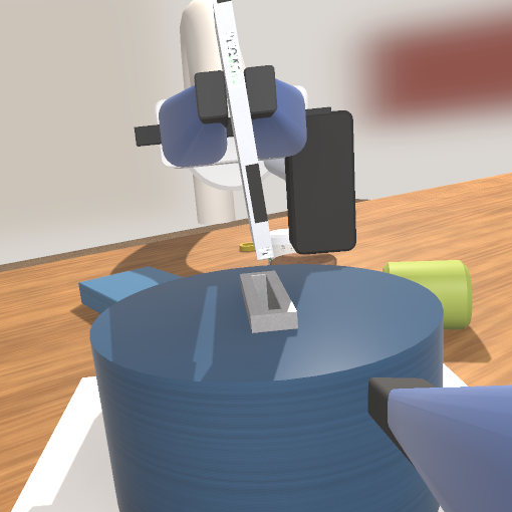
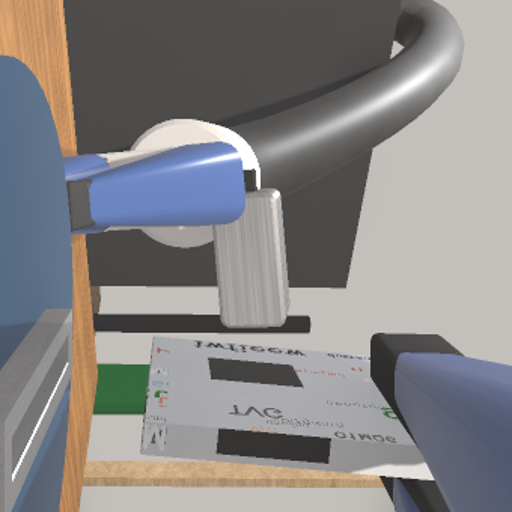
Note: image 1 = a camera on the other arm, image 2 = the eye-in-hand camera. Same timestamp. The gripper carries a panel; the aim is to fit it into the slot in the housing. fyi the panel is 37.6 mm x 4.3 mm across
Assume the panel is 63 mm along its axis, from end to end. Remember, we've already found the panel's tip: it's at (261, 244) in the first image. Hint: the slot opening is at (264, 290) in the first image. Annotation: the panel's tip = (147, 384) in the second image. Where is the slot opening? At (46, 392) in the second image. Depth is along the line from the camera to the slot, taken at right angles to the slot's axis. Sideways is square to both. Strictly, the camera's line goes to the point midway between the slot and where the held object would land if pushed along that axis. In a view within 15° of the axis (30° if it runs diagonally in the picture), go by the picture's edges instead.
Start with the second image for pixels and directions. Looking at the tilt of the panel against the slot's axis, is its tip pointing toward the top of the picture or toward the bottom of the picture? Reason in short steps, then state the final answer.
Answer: Tip at (147, 384)
30 mm back along its center line: (336, 401)
If it were straight, that would be at (337, 385)
The difference has a component of 15.7 px toward the bottom of the picture
At about 6.76 px/mm, that's 15.7 / 6.76 = 2.3 mm
Its tail end leans asin(2.3 / 30) = 4° that way, so its tip points toward the top of the picture
Answer: up
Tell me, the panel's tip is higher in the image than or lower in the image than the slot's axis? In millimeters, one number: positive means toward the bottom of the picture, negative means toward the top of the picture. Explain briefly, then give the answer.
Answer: Tip at (147, 384), slot at (46, 392)
Gap along the axis ≈ 15.2 mm
Pushed straight in, it lands at (51, 383)
Its miss has a component of 8.8 px toward the top of the picture
Scale that way ≈ 6.91 px/mm
Offset = 8.8 / 6.91 = 1.3 mm
Answer: -1.3
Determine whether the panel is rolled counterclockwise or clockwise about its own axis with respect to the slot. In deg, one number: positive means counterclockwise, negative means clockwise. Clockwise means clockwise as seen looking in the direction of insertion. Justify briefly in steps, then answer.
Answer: Across its tip, its midline runs from (146, 398) to (149, 370)
Matched to the slot, that would run from (146, 397) to (149, 371)
So it's rolled about 2° clockwise
Answer: -2
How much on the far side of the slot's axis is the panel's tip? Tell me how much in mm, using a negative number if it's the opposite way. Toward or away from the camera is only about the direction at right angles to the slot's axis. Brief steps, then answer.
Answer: The second image: tip at (147, 384), slot at (46, 392)
The first image: tip at (261, 244), slot at (264, 290)
Let g be the gap along the axis, d the offset away from the second image's camera, and s the offset downward in the second image
s ≈ -1.3 mm
In the second image it looks 15.6 mm out along the axis: 0.98 g + 0.19 d = 15.6
In the first image it looks 13.4 mm out along the axis: 0.96 g - 0.27 d + 0.09 s = 13.4
Solving: g = 15.2 mm, d = 3.9 mm
Answer: 3.9
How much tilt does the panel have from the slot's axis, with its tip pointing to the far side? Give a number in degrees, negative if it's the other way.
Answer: -2
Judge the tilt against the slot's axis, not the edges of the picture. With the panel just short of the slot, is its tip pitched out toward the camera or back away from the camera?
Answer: Out toward the camera
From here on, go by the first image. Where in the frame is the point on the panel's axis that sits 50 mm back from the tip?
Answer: (230, 65)
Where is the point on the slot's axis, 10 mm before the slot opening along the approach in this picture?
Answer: (261, 258)
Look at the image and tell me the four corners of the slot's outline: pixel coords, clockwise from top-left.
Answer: (251, 275), (265, 274), (281, 308), (262, 310)
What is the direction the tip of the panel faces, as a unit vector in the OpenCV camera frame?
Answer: [0.18, 0.95, 0.25]
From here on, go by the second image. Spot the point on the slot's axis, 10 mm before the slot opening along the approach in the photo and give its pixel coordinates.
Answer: (112, 392)
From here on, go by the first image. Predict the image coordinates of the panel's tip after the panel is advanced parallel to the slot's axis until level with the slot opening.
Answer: (264, 293)
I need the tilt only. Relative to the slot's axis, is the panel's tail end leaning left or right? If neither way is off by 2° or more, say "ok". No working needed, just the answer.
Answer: left
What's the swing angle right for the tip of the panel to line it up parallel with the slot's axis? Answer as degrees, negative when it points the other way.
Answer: -5
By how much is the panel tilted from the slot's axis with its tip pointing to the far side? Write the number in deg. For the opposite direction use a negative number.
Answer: 1
